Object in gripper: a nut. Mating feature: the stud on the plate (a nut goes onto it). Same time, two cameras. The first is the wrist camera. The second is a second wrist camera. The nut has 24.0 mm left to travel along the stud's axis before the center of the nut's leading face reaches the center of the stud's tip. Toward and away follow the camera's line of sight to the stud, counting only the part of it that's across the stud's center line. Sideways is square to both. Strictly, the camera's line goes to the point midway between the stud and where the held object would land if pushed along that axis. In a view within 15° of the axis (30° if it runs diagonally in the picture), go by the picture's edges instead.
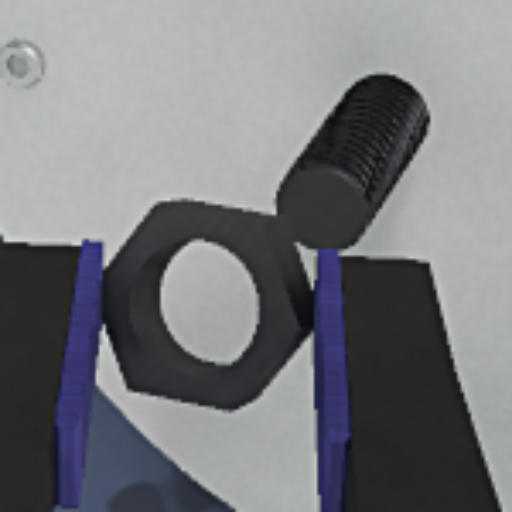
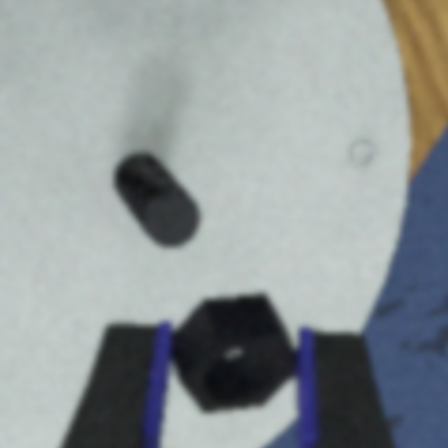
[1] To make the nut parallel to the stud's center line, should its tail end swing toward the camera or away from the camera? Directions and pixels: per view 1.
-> Away
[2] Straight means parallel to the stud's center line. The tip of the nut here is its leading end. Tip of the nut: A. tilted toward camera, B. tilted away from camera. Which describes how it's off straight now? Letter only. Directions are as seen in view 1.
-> B
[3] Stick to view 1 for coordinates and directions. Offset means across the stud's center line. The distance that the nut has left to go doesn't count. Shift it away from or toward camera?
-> Away
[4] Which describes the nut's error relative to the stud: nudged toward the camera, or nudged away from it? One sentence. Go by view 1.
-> It's nudged toward the camera.
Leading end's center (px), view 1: [221, 299]
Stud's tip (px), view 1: [320, 210]
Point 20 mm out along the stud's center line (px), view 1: [237, 332]
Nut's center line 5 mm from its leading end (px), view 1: [201, 305]
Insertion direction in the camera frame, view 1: [0.36, -0.53, 0.76]
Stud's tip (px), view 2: [173, 221]
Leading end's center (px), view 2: [226, 331]
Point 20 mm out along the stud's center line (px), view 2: [218, 278]
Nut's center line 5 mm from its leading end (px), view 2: [237, 363]
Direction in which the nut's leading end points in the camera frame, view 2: [-0.23, -0.79, 0.56]
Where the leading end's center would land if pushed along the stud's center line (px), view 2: [172, 258]
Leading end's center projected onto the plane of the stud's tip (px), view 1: [325, 153]
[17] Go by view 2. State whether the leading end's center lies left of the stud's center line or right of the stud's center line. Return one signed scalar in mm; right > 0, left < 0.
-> 0
